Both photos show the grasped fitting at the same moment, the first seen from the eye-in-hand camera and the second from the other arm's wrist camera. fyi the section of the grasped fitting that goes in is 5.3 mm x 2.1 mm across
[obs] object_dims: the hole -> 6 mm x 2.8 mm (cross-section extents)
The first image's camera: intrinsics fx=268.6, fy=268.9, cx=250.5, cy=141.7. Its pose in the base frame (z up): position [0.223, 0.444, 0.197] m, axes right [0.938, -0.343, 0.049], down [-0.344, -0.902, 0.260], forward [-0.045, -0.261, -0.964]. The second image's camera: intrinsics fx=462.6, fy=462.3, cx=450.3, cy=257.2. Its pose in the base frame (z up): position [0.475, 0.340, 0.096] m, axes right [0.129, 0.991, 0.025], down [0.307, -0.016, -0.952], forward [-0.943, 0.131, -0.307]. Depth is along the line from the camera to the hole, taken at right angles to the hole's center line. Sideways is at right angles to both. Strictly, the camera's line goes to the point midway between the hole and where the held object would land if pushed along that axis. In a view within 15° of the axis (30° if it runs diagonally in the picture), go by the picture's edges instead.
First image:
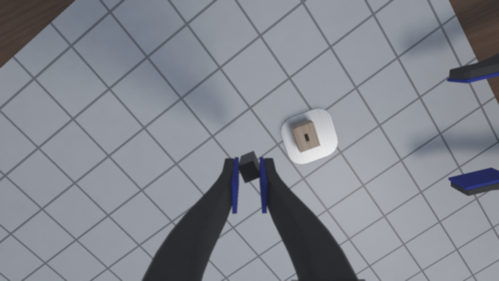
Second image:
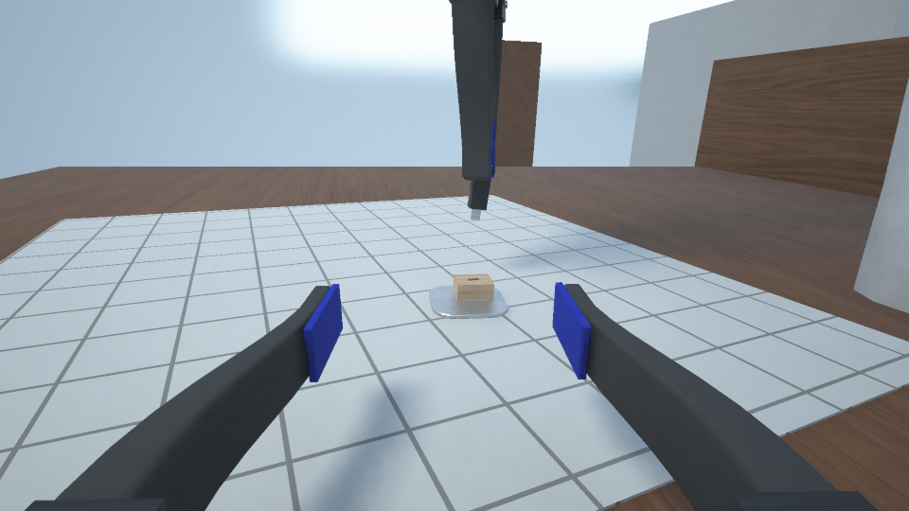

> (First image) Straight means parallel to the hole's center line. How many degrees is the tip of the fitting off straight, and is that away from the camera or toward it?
7°, away from the camera
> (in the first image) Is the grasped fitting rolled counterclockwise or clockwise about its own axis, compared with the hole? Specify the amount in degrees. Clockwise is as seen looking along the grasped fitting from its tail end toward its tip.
Hard to tell from this view: somewhere between 16° clockwise and 16° counterclockwise. I'd look again from closer, or from another side.
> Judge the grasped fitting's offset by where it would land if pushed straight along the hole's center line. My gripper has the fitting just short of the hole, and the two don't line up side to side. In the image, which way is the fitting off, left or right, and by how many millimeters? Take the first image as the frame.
Left, 39.9 mm
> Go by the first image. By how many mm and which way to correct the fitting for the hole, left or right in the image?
39.9 mm right
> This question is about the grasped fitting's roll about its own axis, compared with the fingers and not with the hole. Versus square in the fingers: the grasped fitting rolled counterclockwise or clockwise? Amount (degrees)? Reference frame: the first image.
Hard to tell from this view: somewhere between 0° and 31° counterclockwise. A closer look or another angle would help.
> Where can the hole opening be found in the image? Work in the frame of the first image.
(306, 137)
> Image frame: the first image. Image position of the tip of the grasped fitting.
(250, 157)
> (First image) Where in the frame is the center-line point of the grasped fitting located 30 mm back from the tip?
(249, 170)
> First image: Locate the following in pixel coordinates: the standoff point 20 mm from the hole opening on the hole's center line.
(314, 145)
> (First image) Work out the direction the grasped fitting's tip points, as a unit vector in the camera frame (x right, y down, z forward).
[0.02, -0.17, 0.99]
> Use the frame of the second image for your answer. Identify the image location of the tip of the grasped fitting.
(475, 219)
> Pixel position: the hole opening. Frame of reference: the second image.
(473, 279)
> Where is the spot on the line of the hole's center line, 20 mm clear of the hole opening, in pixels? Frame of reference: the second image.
(475, 242)
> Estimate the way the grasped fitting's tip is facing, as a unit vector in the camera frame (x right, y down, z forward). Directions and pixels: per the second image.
[-0.13, 0.96, 0.26]
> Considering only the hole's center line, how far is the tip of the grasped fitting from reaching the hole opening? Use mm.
22.0 mm
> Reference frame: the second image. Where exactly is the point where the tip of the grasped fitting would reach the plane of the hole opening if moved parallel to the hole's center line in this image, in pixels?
(473, 255)
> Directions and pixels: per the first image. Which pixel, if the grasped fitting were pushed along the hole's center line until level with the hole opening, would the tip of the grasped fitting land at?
(249, 148)
